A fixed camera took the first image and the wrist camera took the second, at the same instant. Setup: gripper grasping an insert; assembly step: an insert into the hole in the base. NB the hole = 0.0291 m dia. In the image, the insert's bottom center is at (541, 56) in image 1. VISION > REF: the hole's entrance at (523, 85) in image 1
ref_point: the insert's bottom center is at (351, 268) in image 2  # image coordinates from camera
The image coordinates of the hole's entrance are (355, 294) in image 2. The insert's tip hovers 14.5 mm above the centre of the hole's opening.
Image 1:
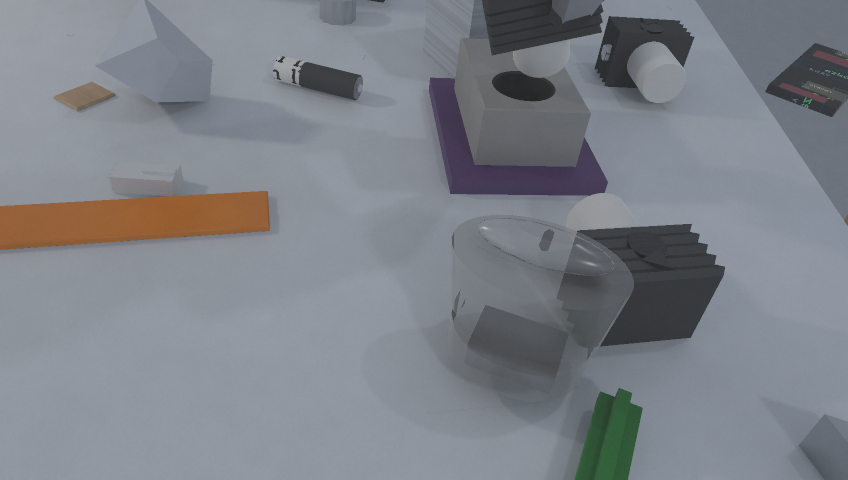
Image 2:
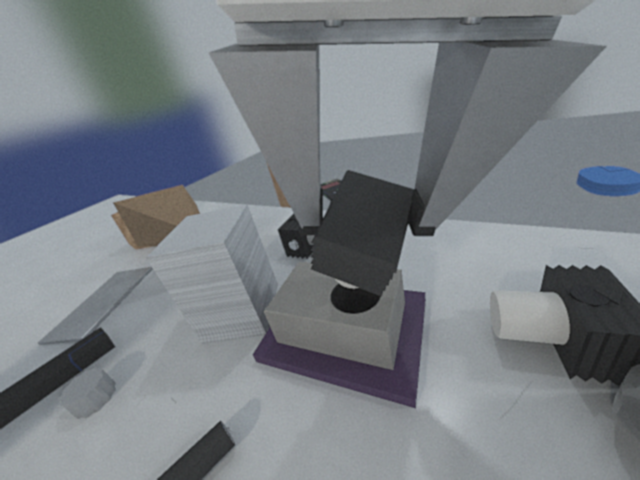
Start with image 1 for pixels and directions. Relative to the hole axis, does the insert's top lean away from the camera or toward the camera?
toward
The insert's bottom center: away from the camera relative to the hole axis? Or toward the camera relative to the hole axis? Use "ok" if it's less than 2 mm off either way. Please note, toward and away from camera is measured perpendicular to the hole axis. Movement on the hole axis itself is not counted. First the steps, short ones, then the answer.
Image 1: bottom at (541, 56), hole at (523, 85)
Image 2: bottom at (351, 268), hole at (355, 294)
Let g be the gap along the axis, d the offset away from image 1's camera, and s the offset to the right in image 1
s ≈ 5.5 mm
In image 1 it looks 14.6 mm out along the axis: 0.9 g + 0.44 d = 14.6
In image 2 it looks 1.0 mm across the axis (right is positive): -0.74 d + 0.67 s = 1.0
Solving: g = 14.4 mm, d = 3.6 mm
=> away
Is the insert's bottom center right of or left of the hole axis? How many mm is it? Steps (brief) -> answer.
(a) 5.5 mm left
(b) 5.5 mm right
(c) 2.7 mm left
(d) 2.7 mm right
Bottom at (541, 56), hole at (523, 85)
Gap along the axis ≈ 14.5 mm
Pushed straight in, it lands at (535, 84)
Its miss has a component of 11.4 px right
Scale that way ≈ 2.07 px/mm
Offset = 11.4 / 2.07 = 5.5 mm
=> b
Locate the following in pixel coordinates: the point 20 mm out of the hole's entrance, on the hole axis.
(531, 46)
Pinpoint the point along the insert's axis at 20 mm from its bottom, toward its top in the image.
(539, 26)
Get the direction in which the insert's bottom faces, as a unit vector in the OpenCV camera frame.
[0.20, 0.41, 0.89]
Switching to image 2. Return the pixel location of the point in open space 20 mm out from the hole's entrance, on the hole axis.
(349, 268)
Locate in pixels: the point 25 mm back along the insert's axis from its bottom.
(358, 247)
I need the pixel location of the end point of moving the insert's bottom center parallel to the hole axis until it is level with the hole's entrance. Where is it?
(355, 286)
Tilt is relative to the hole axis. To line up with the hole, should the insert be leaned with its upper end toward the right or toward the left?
Its upper end should be leaned toward the left.
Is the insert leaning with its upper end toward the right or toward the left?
Its upper end is leaning toward the right.
